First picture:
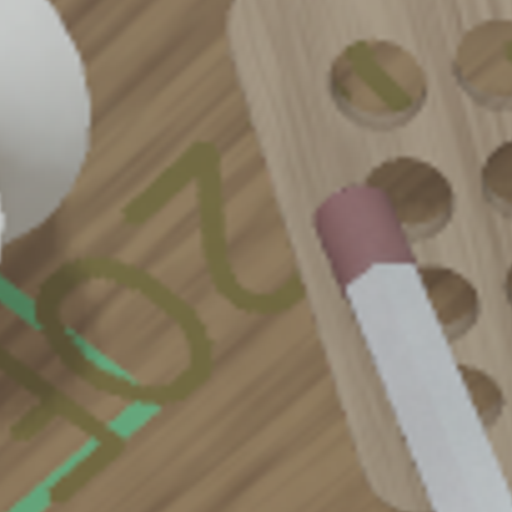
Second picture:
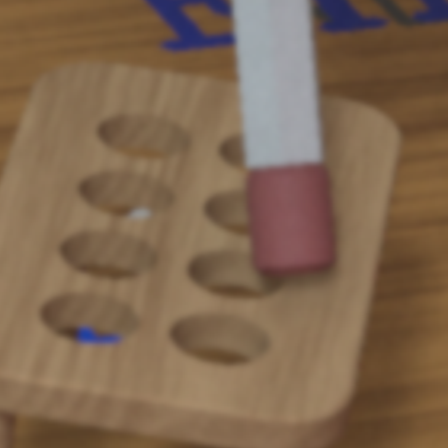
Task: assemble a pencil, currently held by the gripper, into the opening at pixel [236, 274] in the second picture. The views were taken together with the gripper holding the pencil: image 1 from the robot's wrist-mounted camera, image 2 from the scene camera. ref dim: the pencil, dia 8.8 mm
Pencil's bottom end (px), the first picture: (350, 207)
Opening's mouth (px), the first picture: (408, 200)
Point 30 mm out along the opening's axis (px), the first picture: (401, 341)
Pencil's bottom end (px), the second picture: (295, 273)
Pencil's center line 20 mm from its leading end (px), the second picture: (279, 80)
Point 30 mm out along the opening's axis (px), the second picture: (271, 17)
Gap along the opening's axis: 1.9 mm
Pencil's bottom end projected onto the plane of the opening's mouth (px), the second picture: (293, 289)
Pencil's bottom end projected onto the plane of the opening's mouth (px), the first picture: (350, 199)

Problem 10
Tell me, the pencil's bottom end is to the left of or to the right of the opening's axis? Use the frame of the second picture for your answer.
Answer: Right

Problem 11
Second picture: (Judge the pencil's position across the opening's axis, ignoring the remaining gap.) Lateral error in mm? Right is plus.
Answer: 6.0 mm

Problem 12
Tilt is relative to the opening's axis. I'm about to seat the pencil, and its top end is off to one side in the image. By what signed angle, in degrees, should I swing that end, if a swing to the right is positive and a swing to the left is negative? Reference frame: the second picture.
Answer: 13°

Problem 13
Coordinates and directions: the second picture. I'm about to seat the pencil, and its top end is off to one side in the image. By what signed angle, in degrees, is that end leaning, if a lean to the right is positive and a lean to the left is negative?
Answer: -13°

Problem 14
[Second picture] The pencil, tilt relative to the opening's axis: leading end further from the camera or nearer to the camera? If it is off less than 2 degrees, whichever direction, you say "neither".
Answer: Nearer

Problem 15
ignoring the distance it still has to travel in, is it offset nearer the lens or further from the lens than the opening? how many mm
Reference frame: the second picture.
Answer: nearer the lens, 1.5 mm
